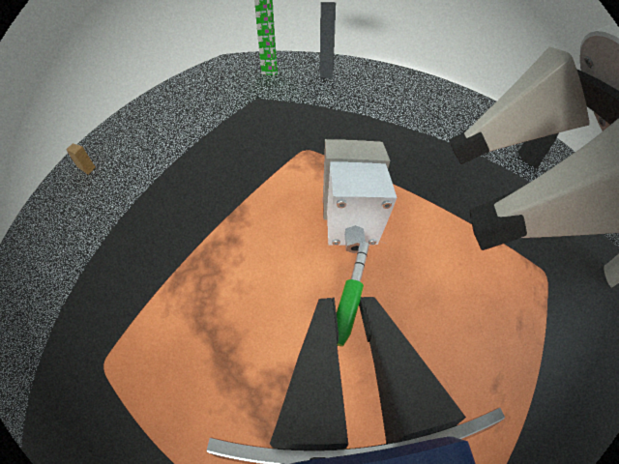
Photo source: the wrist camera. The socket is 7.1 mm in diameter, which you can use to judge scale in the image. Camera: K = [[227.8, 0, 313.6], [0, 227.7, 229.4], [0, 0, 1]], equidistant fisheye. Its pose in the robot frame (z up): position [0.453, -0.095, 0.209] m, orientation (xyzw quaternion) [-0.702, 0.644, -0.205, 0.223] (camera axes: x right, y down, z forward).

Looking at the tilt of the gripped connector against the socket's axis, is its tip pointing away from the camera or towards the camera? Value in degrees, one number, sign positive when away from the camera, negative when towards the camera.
8
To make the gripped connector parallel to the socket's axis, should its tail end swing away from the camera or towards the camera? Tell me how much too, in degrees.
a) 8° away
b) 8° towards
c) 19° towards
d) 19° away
a
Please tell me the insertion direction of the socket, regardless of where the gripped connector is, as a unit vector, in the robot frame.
[1.00, 0.09, 0.00]
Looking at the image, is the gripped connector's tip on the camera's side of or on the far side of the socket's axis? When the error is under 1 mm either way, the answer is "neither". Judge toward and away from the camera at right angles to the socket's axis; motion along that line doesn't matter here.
camera's side
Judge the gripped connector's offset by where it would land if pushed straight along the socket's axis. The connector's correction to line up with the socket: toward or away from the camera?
Away
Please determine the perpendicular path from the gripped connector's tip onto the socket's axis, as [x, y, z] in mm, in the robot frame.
[-0.4, 4.4, -8.7]
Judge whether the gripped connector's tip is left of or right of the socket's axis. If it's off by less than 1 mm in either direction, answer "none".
right
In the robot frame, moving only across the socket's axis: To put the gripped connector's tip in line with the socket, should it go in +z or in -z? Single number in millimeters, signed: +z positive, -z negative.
-9
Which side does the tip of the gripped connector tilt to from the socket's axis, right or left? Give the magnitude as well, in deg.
right, 17°
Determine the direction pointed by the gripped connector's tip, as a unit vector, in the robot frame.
[0.97, -0.24, -0.05]
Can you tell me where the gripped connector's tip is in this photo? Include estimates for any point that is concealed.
(364, 243)
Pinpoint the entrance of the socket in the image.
(355, 248)
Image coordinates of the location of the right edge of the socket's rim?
(361, 247)
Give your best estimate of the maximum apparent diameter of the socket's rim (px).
10 px
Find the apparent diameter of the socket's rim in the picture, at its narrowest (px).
5 px
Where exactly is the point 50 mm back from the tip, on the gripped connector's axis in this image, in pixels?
(345, 315)
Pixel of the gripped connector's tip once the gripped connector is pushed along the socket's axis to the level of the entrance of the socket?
(364, 241)
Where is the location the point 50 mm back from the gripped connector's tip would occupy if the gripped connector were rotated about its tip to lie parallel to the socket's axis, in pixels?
(373, 320)
